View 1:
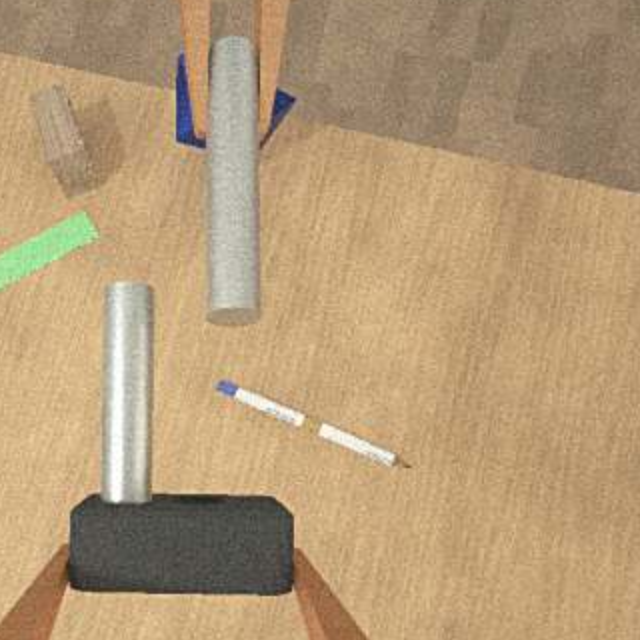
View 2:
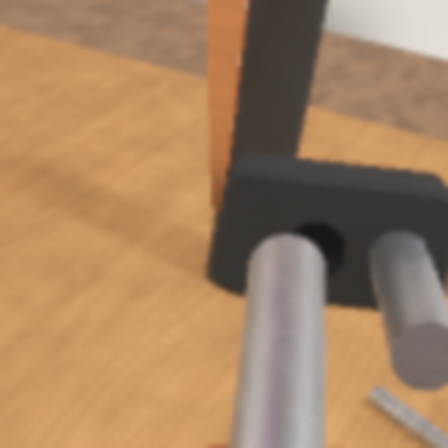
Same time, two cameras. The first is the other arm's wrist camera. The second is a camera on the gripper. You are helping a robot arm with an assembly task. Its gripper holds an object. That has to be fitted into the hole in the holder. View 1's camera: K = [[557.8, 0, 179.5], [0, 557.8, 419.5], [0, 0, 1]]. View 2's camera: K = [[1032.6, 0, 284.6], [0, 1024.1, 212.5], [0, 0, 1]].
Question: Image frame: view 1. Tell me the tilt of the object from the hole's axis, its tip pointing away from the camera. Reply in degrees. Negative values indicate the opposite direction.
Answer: -10

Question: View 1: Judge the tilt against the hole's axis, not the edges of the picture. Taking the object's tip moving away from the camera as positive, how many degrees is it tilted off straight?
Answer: -10°

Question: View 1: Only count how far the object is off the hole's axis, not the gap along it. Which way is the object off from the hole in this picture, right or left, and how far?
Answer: Right, 7.8 mm

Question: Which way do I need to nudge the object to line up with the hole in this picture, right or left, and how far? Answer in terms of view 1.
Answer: Left, 7.8 mm

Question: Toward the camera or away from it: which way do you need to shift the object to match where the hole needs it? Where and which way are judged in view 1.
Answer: Away

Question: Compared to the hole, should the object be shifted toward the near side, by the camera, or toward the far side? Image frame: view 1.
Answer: Toward the far side, 10.1 mm.

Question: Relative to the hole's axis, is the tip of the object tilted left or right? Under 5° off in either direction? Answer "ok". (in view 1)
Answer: ok
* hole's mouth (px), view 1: (199, 500)
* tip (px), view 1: (233, 317)
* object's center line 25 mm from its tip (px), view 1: (232, 221)
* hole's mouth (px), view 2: (315, 251)
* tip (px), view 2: (286, 267)
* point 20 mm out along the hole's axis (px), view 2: (317, 280)
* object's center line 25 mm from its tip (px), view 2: (282, 344)
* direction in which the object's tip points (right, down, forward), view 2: [0.03, -0.44, 0.90]
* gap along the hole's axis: 45.4 mm
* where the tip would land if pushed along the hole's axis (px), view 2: (289, 203)
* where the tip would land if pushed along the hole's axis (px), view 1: (230, 507)

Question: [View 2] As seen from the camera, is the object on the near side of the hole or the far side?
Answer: near

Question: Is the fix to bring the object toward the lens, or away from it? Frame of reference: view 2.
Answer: Away from the lens, 11.3 mm.
